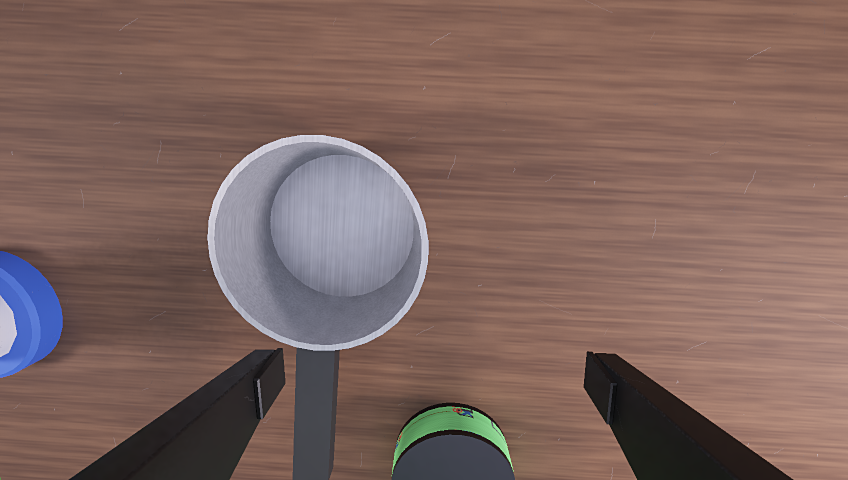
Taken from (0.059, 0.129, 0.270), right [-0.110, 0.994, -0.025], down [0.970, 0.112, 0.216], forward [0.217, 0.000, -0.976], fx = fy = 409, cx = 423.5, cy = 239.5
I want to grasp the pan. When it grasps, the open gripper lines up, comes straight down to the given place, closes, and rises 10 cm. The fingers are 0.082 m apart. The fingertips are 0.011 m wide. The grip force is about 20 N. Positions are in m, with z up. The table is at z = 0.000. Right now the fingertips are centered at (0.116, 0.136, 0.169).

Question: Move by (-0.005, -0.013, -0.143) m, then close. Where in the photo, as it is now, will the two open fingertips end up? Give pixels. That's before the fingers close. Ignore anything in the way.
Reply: (347, 235) and (481, 235)

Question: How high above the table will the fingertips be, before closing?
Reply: 0.026 m

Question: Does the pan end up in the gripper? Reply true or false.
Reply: true

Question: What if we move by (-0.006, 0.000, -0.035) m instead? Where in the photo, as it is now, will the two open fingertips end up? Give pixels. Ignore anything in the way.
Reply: (320, 299) and (552, 301)

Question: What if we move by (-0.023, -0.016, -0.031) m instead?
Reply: (273, 251) and (518, 252)
